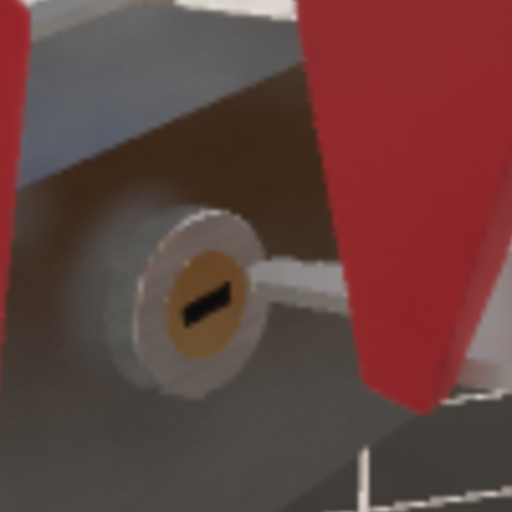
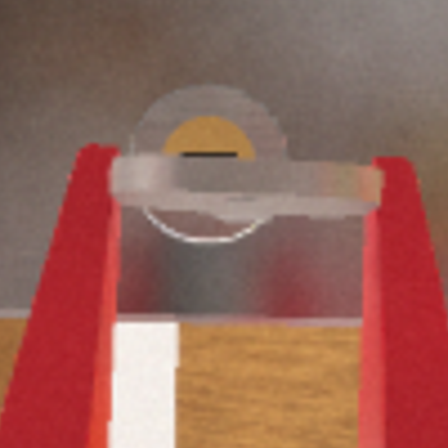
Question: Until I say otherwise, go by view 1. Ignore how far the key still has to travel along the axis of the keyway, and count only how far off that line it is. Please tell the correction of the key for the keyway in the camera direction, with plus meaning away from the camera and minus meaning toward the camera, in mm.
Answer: +8 mm

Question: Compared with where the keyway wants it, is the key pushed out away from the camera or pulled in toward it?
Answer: Pulled in

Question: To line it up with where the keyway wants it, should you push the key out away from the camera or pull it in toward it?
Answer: Push out

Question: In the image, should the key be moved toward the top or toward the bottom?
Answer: Bottom

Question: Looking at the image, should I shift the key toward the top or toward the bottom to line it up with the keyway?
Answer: Shift it toward the bottom of the image.

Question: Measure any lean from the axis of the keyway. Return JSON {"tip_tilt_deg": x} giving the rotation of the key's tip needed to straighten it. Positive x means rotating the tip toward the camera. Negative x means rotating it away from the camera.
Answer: {"tip_tilt_deg": -2.4}

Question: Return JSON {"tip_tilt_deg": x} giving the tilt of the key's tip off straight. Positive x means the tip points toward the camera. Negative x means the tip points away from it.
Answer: {"tip_tilt_deg": 2.4}

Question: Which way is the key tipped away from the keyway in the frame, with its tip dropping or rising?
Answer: dropping

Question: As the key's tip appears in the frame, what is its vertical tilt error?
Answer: Tip tilted down
